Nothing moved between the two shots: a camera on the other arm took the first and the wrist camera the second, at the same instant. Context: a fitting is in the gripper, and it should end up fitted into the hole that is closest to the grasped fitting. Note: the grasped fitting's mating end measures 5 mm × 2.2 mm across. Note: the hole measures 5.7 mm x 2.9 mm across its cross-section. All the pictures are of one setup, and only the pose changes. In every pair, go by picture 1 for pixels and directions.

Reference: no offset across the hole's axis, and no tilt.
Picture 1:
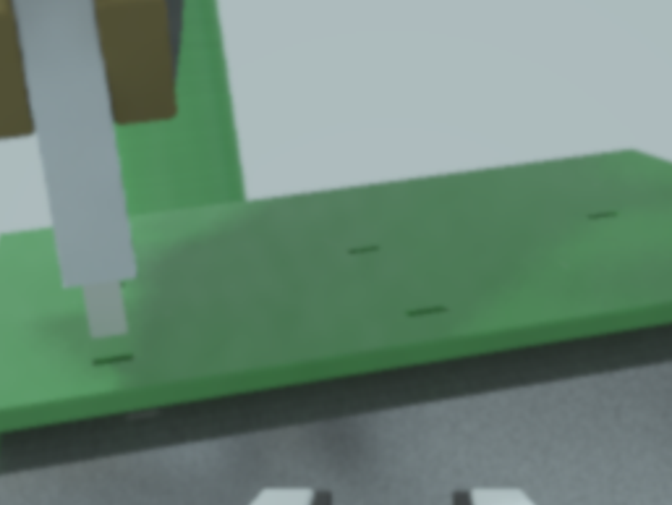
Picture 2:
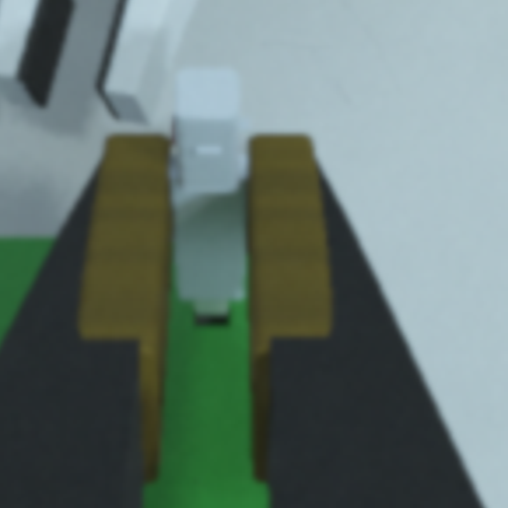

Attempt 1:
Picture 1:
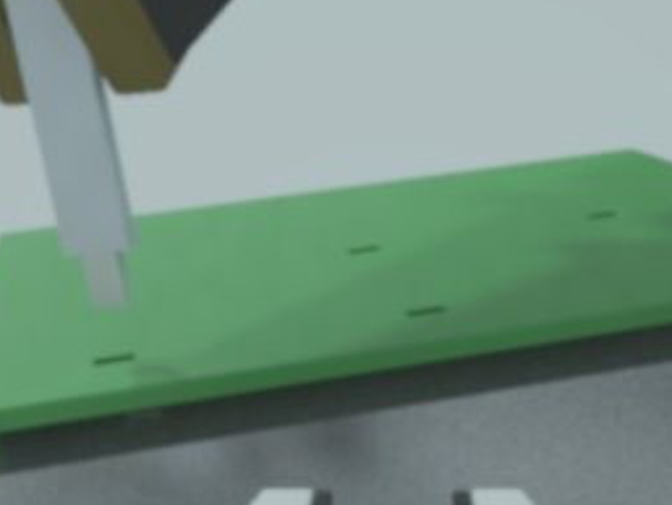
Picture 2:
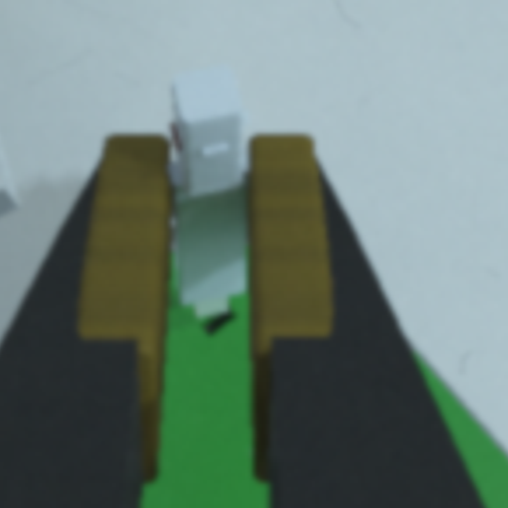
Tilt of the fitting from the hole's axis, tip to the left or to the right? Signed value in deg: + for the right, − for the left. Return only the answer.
3
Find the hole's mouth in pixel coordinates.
(113, 359)
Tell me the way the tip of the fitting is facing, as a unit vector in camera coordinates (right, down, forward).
[0.14, 0.94, 0.32]

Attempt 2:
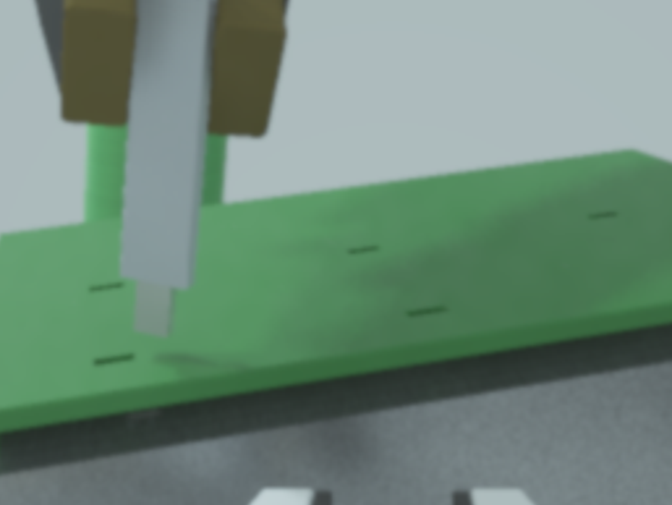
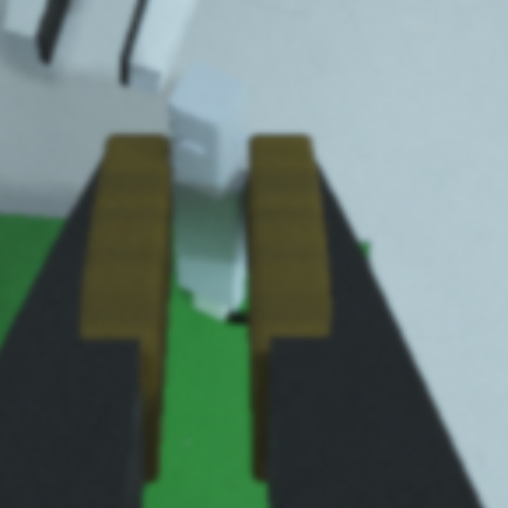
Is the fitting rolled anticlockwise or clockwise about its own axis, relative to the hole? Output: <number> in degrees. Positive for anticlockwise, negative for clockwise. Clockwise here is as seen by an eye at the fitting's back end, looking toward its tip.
-27
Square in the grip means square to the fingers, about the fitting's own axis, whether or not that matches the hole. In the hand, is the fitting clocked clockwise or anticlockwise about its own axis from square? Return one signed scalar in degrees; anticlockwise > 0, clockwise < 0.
-27
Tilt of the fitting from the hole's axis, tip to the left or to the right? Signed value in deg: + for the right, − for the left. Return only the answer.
-12
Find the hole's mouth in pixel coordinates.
(113, 359)
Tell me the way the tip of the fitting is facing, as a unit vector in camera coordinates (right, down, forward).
[-0.13, 0.92, 0.37]
